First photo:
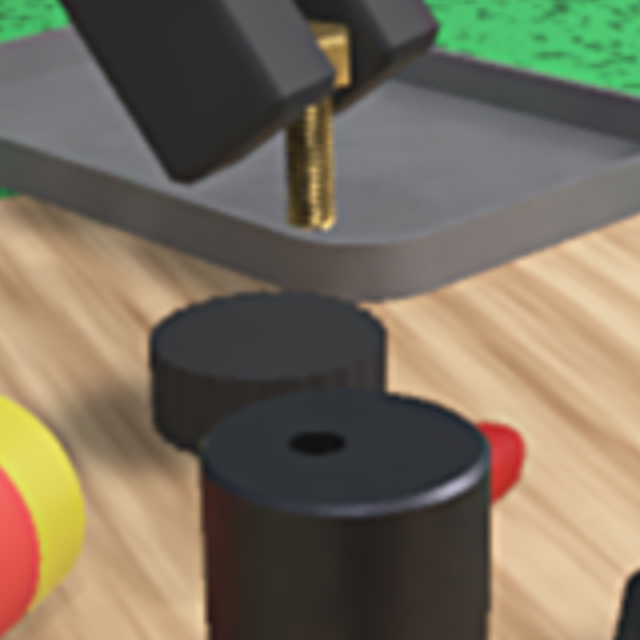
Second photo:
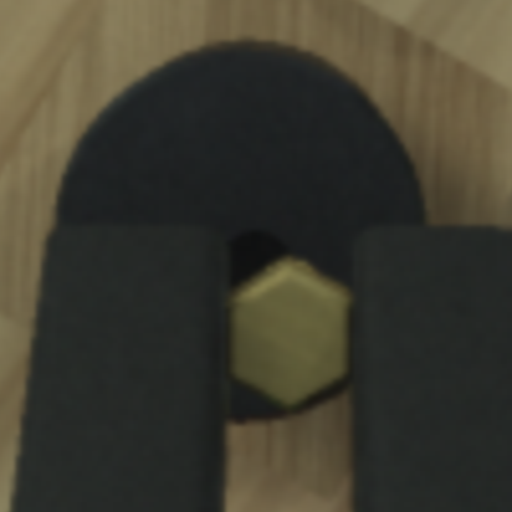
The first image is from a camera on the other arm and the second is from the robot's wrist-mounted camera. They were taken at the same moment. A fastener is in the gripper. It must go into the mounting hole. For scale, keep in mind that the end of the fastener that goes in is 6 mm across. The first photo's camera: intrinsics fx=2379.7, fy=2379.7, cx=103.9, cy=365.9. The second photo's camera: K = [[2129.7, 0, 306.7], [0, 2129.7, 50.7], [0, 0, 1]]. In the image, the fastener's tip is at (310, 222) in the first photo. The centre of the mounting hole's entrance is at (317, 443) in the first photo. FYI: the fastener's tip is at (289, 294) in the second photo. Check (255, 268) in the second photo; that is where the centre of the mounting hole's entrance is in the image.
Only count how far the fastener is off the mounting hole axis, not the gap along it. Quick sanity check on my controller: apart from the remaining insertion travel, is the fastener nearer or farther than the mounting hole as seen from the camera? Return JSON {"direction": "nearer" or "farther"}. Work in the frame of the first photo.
{"direction": "nearer"}
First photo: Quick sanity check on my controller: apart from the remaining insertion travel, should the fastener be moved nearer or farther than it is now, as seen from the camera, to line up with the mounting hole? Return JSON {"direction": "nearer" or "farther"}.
{"direction": "farther"}
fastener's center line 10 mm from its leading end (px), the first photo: (308, 142)
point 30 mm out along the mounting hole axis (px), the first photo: (312, 218)
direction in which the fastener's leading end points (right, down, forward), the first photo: [0.06, 0.92, 0.38]
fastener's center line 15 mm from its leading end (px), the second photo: (289, 322)
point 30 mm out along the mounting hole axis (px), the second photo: (249, 316)
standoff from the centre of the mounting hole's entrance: 30.9 mm
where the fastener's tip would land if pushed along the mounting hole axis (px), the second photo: (290, 248)
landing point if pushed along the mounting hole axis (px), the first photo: (315, 456)
